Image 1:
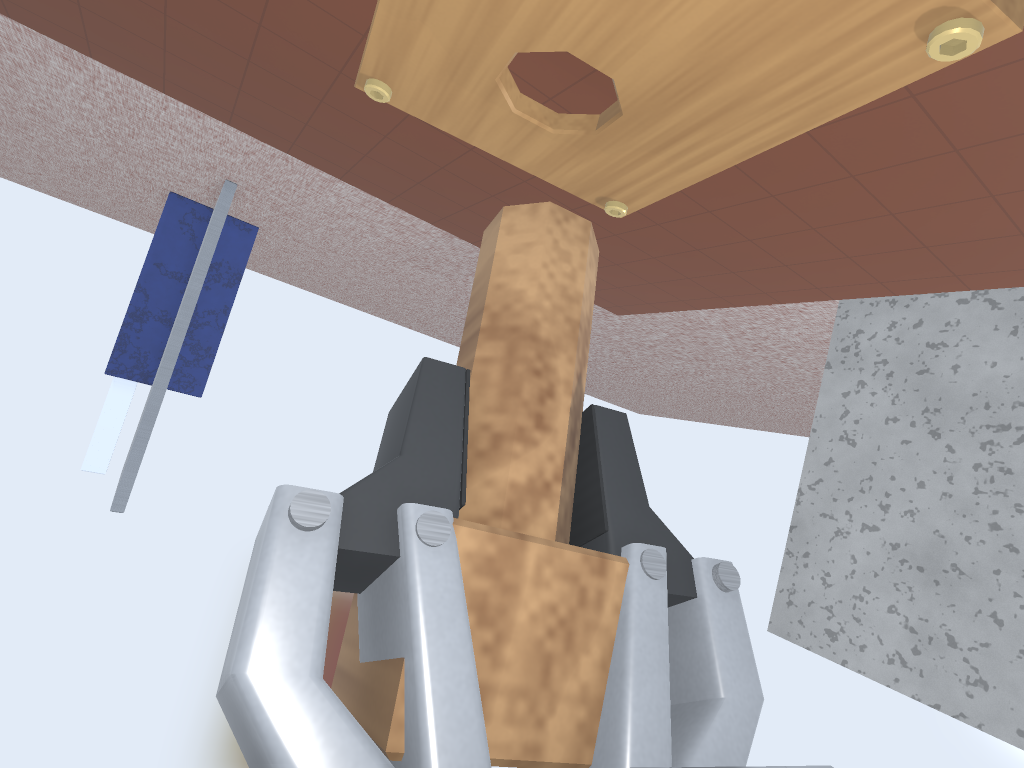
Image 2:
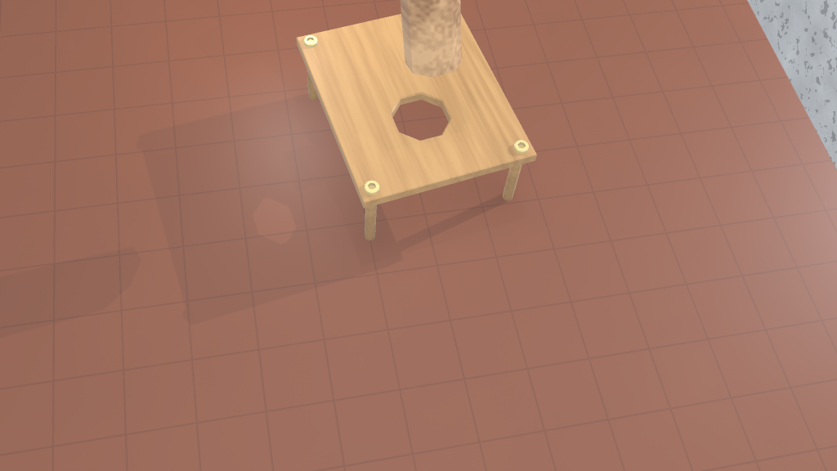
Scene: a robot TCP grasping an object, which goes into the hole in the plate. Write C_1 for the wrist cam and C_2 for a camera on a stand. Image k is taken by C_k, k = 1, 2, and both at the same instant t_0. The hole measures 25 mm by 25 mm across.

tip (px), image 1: [541, 241]
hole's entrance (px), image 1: [559, 97]
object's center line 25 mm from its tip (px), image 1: [525, 348]
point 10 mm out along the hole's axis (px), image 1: [546, 139]
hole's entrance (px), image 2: [421, 115]
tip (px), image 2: [433, 61]
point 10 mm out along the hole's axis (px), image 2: [422, 101]
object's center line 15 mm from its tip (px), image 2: [431, 30]
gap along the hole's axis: 32.1 mm
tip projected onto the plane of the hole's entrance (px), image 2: [427, 109]
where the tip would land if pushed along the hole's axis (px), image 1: [581, 101]
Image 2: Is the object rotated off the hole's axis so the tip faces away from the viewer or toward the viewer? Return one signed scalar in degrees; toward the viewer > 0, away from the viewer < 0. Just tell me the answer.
16.0
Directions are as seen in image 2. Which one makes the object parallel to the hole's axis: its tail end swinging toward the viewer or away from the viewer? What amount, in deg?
toward, 16.0°
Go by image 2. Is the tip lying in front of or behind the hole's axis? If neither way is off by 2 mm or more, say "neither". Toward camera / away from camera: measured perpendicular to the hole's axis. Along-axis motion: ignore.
behind
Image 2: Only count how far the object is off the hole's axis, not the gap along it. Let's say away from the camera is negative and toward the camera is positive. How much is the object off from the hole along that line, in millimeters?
-4.0 mm
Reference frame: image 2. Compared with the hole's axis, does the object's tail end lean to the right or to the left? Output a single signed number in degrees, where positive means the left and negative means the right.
8.6
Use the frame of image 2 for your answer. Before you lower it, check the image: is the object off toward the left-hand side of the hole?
No
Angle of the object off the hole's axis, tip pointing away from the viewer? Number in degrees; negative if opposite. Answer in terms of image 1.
17.4
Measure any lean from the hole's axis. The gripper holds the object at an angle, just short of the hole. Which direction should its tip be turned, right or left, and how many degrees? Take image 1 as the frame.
Right, 5.3 degrees
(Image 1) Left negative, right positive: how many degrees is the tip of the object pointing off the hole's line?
-5.3°
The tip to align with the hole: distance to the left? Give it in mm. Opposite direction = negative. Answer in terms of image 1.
4.8
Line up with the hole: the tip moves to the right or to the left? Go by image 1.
left
